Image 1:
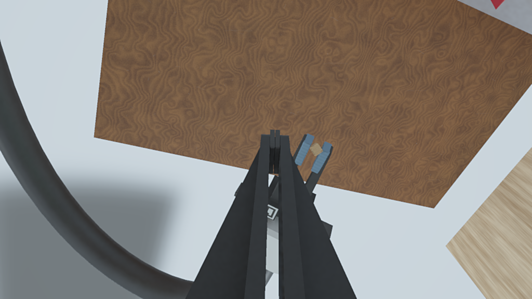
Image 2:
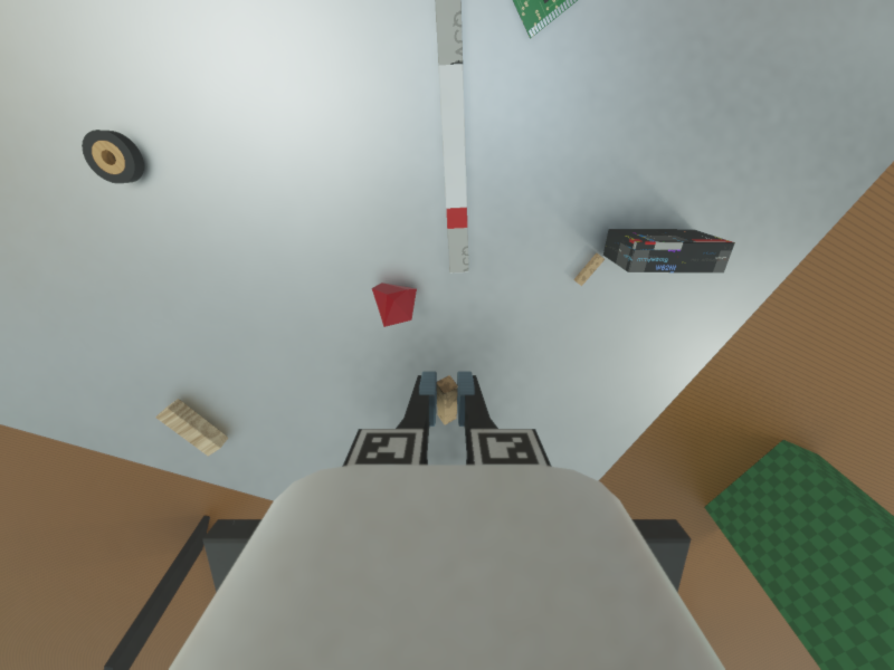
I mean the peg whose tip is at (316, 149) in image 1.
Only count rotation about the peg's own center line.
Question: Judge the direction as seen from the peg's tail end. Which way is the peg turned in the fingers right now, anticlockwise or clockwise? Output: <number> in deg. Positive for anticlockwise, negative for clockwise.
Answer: +31
